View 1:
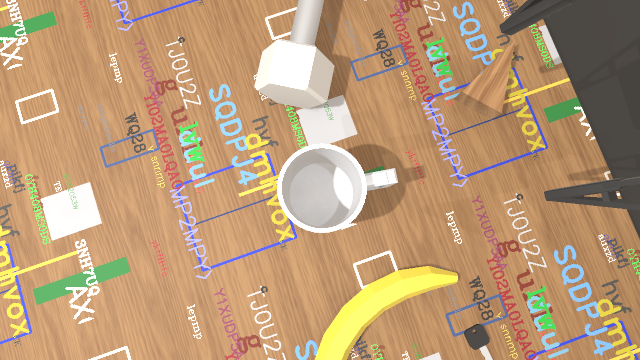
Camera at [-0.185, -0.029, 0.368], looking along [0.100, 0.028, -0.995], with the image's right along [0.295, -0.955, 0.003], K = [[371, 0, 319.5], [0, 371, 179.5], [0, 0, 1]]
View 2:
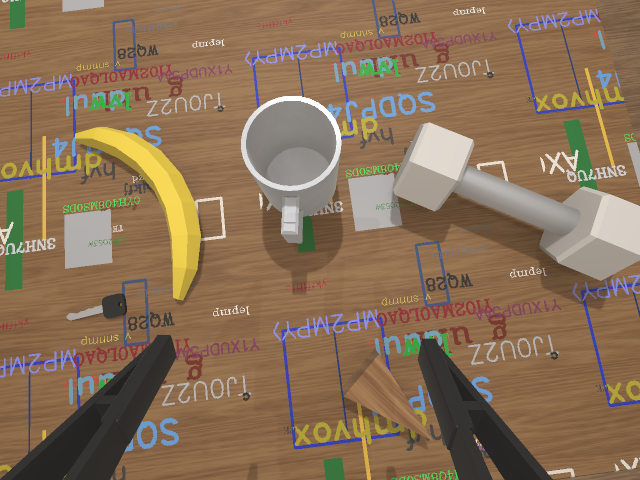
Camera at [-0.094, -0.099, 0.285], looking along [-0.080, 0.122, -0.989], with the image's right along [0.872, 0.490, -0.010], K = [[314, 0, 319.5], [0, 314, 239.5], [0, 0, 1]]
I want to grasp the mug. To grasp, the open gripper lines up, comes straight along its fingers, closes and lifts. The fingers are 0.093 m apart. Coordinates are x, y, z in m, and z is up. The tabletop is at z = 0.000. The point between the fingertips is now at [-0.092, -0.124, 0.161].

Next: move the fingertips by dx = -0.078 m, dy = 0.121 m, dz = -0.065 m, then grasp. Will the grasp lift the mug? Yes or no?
No

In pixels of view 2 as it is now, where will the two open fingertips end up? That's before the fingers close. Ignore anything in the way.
[222, 98] and [365, 98]

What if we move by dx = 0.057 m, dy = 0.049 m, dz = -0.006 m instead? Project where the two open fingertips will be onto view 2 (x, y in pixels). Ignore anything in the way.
[364, 304] and [596, 307]

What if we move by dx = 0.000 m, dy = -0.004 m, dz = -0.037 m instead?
[205, 338] and [393, 341]

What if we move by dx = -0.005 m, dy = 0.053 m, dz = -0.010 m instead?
[243, 226] and [457, 228]

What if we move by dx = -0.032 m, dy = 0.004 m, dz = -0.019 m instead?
[139, 294] and [346, 297]

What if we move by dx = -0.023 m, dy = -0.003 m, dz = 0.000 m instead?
[121, 321] and [362, 324]

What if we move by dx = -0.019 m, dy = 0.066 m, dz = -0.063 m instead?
[255, 213] and [408, 214]
